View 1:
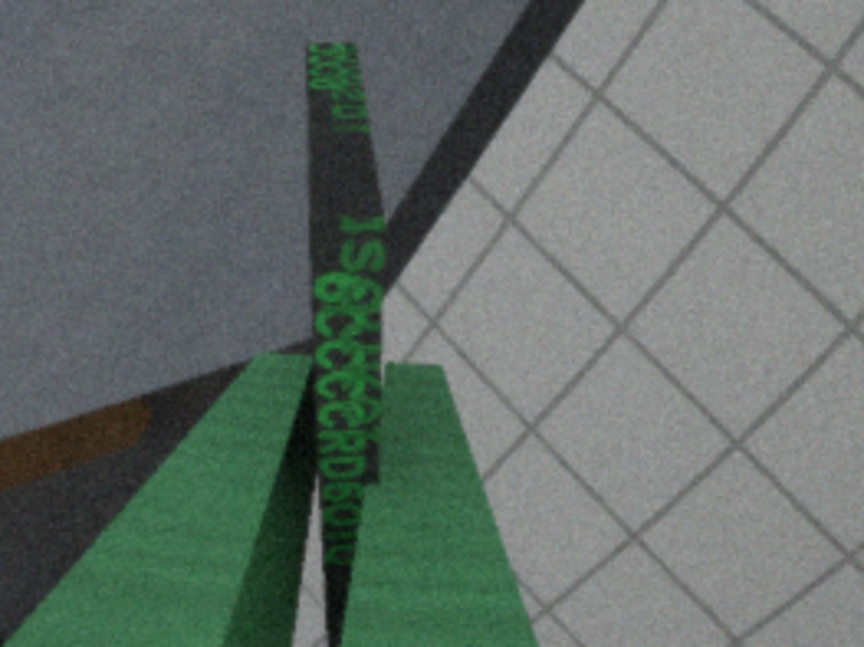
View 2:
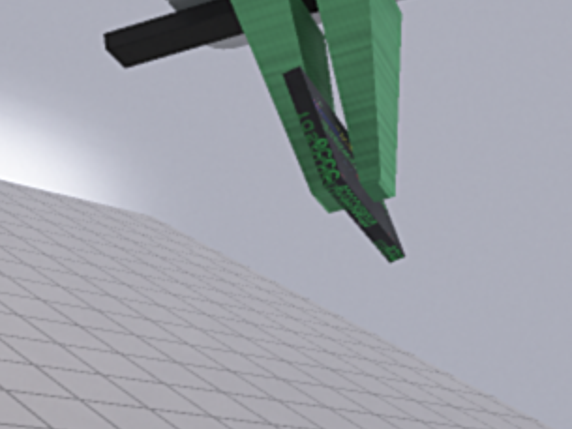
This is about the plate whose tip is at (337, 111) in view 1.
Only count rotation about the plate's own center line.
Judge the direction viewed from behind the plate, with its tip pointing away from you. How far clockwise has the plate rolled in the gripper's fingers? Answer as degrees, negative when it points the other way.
9.3
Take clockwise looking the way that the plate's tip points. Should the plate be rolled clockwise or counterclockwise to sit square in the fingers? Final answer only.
Counterclockwise
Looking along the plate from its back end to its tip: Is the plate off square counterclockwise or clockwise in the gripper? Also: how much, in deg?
9.3 degrees clockwise
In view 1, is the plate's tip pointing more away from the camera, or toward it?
Toward
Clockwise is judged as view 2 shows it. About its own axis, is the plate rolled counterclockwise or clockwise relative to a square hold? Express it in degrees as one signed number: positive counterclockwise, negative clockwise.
9.3
